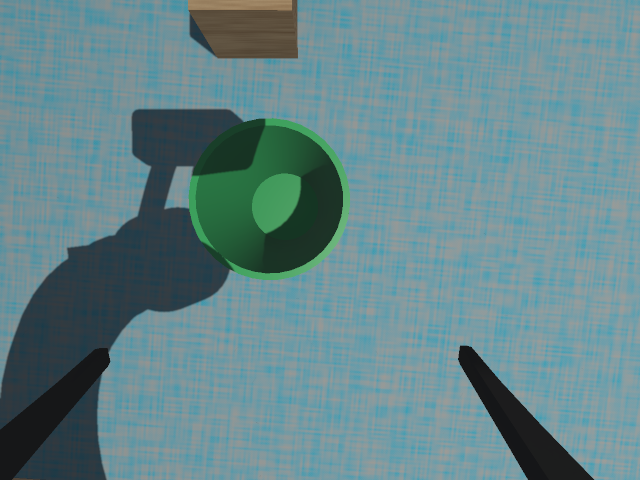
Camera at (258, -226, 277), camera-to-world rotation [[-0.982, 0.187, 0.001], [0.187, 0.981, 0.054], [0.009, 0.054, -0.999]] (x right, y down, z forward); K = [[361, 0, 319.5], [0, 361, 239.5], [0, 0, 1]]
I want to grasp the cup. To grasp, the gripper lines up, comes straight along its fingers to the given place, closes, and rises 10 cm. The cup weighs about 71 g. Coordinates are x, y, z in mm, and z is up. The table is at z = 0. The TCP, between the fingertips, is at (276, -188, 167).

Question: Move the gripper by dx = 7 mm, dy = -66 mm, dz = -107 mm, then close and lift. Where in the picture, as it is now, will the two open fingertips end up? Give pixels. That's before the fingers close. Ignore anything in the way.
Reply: (176, 183) and (357, 183)

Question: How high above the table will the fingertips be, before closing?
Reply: 60 mm

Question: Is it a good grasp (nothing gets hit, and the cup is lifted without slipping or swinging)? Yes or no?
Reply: Yes

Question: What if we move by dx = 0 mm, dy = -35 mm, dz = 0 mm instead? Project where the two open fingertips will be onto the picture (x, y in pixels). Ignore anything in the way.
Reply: (83, 243) and (440, 242)

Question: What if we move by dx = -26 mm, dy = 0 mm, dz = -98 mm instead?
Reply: (251, 283) and (437, 282)

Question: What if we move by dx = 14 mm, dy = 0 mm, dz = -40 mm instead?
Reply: (131, 325) and (389, 324)

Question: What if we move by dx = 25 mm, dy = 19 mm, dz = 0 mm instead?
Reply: (42, 428) and (389, 425)
